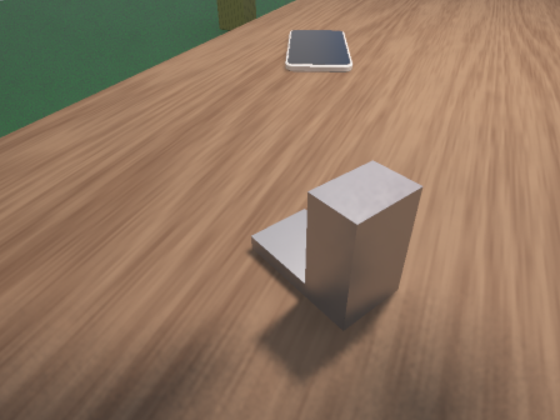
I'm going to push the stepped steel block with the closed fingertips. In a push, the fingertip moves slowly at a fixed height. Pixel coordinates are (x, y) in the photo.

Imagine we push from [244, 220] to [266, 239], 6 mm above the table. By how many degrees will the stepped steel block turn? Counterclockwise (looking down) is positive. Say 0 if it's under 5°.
0
